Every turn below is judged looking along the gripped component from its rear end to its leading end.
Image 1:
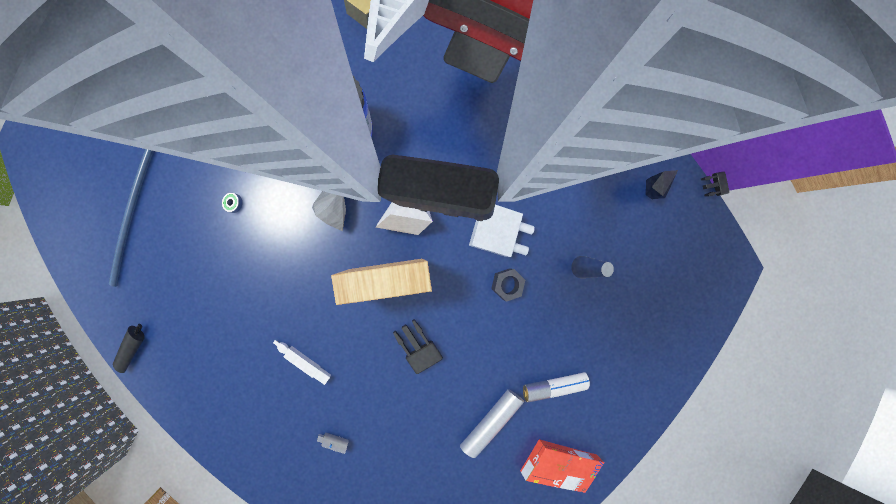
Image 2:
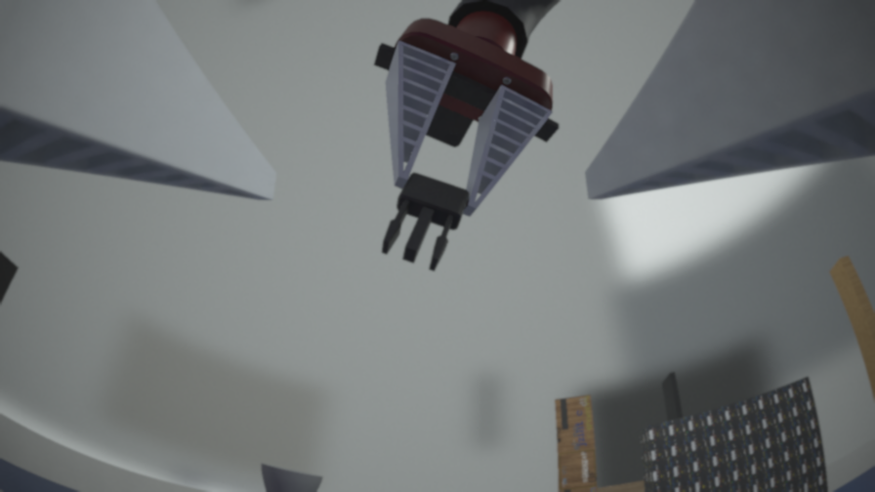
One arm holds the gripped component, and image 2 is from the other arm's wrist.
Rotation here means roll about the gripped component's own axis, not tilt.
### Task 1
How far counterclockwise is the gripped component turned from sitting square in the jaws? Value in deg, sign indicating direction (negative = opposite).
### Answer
-10
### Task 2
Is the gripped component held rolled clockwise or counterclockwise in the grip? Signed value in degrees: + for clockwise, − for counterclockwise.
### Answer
10
